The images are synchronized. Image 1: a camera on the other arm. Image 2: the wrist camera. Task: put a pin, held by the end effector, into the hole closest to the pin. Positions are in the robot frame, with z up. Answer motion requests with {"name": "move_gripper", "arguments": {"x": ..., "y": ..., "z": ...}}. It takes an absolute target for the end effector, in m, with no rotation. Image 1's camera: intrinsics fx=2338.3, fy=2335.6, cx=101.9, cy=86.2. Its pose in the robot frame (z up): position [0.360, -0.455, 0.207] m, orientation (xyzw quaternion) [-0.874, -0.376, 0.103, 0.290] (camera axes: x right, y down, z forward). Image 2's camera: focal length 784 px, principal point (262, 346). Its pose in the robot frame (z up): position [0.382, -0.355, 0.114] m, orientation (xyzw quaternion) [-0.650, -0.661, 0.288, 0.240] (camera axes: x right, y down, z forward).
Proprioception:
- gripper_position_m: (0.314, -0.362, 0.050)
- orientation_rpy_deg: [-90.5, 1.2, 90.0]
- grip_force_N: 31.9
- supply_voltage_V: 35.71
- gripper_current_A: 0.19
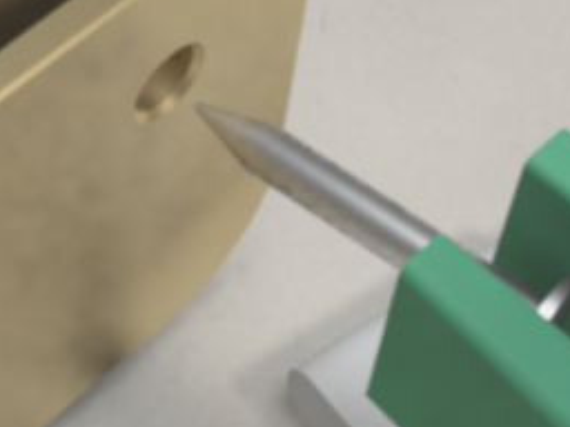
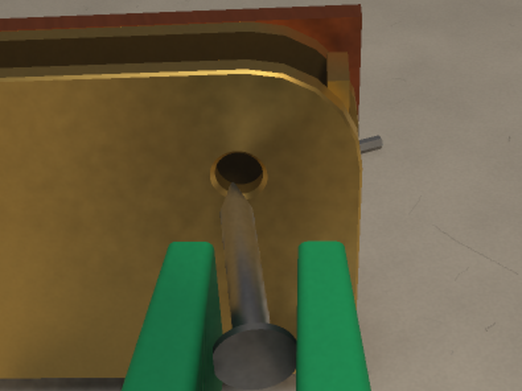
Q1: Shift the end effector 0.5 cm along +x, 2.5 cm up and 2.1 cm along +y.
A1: {"name": "move_gripper", "arguments": {"x": 0.319, "y": -0.341, "z": 0.075}}
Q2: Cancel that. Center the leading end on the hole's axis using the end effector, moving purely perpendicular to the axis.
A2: {"name": "move_gripper", "arguments": {"x": 0.314, "y": -0.361, "z": 0.049}}
